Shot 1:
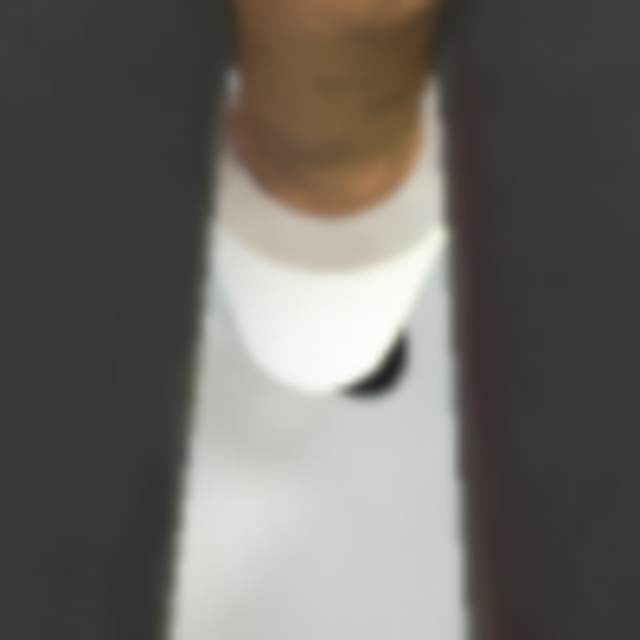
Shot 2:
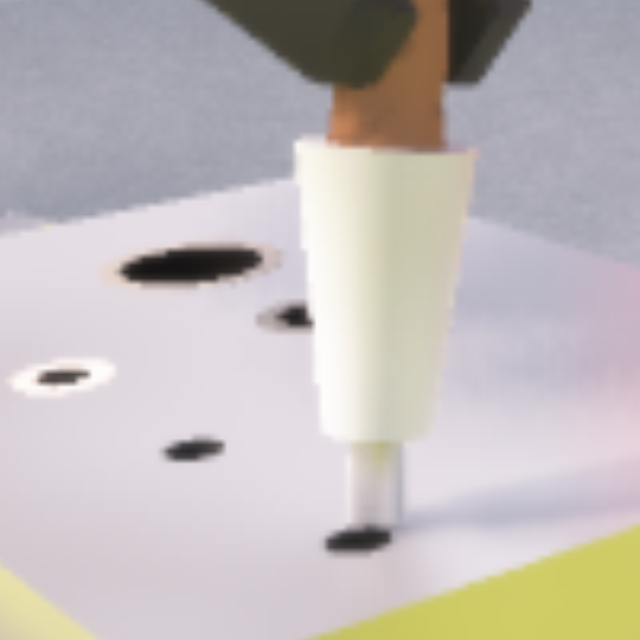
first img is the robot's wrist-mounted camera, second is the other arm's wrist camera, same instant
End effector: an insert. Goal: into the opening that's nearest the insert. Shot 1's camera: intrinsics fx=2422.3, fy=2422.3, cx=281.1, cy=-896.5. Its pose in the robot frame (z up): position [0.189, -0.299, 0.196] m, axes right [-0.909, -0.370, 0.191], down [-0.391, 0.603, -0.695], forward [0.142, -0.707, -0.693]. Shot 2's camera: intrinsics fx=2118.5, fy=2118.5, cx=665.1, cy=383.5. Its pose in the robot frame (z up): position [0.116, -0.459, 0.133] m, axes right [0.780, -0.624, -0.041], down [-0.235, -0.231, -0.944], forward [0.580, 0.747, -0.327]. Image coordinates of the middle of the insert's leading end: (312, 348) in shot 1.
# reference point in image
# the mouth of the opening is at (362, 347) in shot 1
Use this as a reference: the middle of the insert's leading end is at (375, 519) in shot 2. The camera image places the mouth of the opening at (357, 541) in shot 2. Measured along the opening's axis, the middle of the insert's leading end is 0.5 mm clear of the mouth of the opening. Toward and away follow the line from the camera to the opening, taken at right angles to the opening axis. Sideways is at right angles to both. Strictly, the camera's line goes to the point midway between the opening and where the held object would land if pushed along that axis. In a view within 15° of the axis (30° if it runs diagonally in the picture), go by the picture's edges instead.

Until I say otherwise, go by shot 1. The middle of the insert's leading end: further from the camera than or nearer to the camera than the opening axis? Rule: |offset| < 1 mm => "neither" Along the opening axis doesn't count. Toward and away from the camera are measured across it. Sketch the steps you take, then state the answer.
Shot 1: lower end at (312, 348), opening at (362, 347)
Shot 2: lower end at (375, 519), opening at (357, 541)
Let g be the gap along the axis, d the offset away from shot 1's camera, and s the offset to the right in shot 1
s ≈ -1.9 mm
In shot 1 it looks -1.4 mm out along the axis: 0.37 g + 0.93 d + 0.02 s = -1.4
In shot 2 it looks 1.3 mm out along the axis: 0.92 g - 0.37 d - 0.12 s = 1.3
Solving: g = 0.5 mm, d = -1.7 mm
So: nearer
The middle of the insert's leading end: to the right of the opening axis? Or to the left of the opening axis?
left
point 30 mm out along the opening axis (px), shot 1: (532, 80)
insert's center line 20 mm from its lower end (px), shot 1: (324, 172)
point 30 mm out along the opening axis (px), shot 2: (314, 90)
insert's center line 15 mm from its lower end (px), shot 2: (382, 298)
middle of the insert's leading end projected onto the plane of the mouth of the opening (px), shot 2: (376, 526)
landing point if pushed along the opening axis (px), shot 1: (310, 352)
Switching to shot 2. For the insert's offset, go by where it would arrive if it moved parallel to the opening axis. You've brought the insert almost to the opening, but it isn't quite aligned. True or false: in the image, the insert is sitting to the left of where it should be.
False
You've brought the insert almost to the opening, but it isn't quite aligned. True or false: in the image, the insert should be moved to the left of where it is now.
True
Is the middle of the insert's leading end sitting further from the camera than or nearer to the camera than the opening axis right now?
further
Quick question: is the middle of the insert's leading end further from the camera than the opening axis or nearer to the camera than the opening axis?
further
